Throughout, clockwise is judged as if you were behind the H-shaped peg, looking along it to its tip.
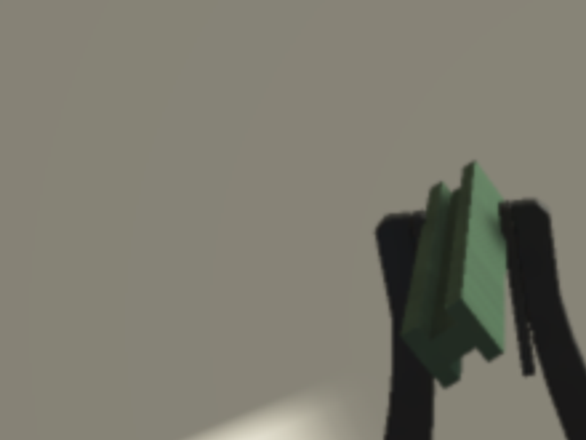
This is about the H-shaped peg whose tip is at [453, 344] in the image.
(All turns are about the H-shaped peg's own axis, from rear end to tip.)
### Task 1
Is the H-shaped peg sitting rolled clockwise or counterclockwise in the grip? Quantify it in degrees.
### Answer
clockwise, 27°
